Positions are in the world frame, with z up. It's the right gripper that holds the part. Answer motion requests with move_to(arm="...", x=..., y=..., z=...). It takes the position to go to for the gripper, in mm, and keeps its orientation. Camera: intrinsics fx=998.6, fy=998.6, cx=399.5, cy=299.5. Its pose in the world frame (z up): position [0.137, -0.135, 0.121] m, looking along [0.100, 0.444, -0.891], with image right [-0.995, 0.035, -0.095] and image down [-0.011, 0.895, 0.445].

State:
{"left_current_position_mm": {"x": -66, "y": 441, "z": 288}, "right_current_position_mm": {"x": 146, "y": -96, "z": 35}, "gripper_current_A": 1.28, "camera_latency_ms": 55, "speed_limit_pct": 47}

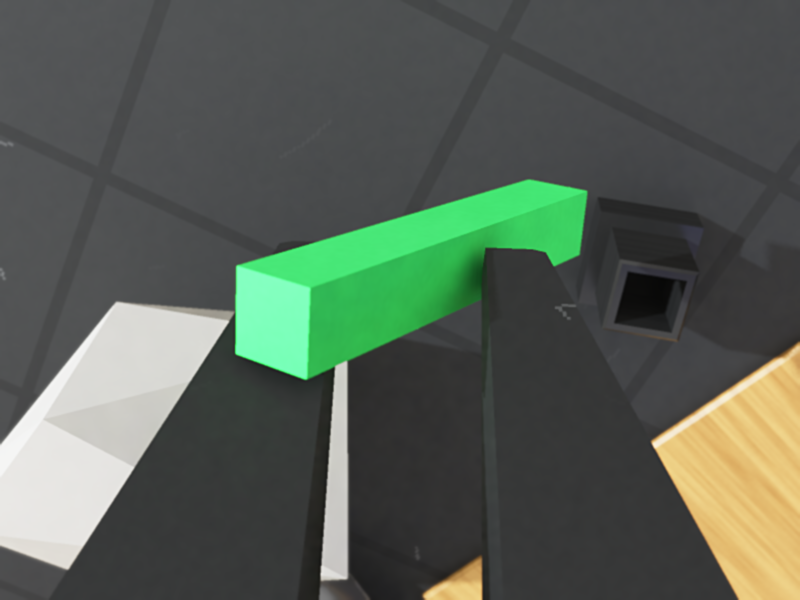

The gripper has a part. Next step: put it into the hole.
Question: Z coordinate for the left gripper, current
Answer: 288

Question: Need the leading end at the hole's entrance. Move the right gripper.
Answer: move_to(arm="right", x=132, y=-78, z=21)
